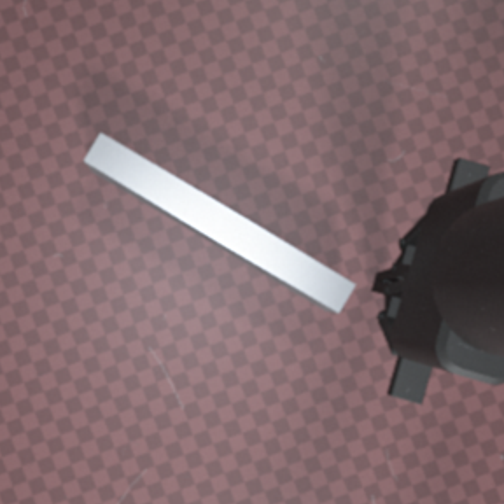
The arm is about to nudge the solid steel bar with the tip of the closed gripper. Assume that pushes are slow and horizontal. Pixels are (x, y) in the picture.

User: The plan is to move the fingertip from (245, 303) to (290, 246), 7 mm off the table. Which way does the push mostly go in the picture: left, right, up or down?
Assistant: up

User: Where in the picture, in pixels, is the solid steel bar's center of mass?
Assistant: (218, 225)

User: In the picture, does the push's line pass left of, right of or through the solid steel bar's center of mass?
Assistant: Right of it

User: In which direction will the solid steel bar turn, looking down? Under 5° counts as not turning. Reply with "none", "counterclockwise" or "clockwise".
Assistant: counterclockwise
